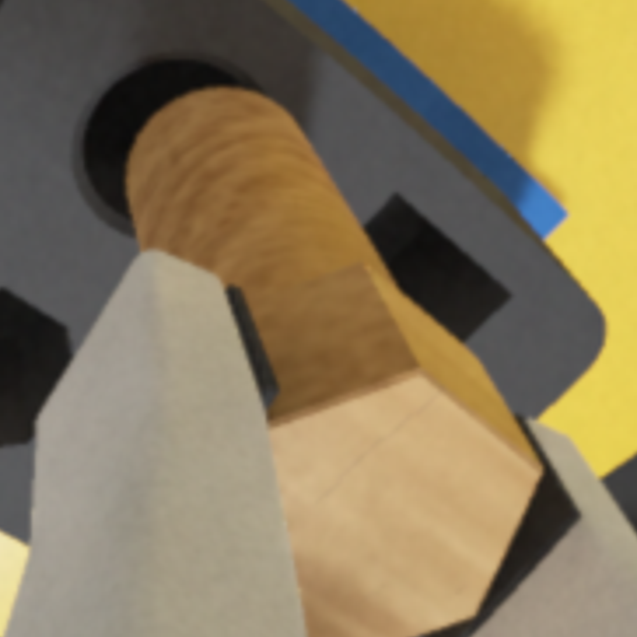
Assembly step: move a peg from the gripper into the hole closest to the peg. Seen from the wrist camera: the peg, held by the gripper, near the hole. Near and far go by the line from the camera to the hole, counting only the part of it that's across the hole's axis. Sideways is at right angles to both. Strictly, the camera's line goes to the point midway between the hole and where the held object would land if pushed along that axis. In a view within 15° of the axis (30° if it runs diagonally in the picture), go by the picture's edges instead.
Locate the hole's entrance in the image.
(176, 151)
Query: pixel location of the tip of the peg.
(217, 172)
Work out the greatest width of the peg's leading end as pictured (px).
159 px
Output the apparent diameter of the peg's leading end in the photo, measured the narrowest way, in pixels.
145 px
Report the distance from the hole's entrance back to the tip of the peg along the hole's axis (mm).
3 mm
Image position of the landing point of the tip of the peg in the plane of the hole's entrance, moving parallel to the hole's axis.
(214, 165)
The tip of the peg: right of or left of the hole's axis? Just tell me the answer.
Right
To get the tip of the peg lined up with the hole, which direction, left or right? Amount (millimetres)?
Left, 5 mm
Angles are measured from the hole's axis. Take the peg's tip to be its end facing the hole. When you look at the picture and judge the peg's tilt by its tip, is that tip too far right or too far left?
The tip is too far right.
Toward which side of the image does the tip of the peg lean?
Right
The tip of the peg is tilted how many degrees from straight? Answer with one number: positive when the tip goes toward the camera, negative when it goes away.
-4°
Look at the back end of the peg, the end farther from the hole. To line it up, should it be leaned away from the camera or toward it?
Away
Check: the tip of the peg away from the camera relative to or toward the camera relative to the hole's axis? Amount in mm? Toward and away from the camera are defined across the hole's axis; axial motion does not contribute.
Away, 5 mm
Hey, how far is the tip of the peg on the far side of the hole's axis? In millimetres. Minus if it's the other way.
5
